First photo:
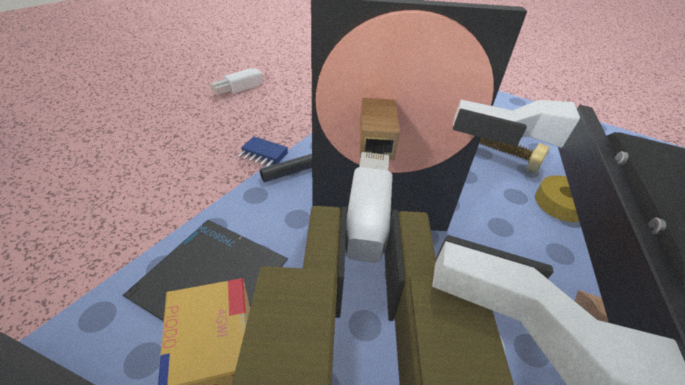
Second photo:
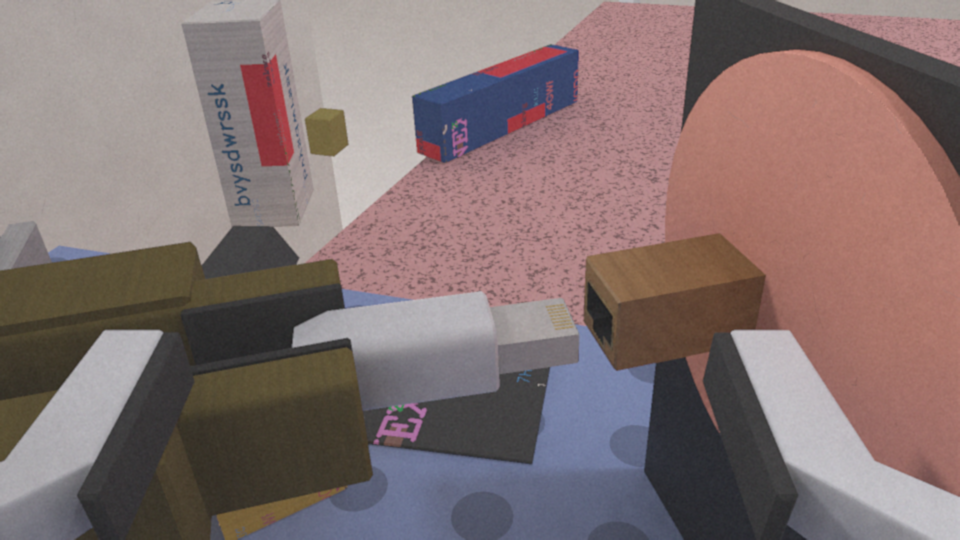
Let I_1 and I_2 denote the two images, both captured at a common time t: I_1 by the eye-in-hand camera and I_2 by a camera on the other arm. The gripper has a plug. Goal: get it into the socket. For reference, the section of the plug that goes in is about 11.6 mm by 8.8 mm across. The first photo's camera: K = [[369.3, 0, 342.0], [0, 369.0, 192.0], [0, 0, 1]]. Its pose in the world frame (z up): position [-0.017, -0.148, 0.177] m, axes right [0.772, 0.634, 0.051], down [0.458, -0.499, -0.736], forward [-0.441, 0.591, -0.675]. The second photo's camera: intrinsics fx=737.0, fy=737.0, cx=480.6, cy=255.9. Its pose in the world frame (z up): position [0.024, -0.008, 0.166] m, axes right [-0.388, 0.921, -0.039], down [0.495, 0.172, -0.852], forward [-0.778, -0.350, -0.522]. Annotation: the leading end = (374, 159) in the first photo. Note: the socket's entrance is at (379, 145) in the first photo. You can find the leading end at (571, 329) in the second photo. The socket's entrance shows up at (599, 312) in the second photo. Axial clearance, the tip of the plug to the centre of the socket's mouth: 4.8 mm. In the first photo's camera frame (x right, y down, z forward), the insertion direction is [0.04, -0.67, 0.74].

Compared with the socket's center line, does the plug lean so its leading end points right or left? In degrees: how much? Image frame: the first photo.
5.3° right
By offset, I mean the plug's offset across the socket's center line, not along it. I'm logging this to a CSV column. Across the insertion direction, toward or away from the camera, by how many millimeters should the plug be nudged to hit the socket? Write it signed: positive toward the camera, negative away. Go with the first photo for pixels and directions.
4
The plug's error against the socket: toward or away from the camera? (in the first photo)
Away
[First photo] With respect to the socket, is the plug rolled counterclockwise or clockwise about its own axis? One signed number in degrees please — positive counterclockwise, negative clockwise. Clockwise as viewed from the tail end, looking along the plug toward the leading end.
0.0
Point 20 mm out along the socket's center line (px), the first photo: (380, 175)
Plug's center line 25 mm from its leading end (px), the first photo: (370, 199)
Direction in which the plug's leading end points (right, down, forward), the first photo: [0.13, -0.67, 0.73]
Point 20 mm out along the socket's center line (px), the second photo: (493, 332)
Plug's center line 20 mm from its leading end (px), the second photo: (465, 343)
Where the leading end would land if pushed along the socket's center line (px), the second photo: (595, 324)
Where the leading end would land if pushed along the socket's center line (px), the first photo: (374, 152)
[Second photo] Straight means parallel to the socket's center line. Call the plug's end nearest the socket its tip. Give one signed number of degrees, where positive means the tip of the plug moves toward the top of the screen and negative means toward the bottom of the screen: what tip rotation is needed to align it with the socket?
3.0
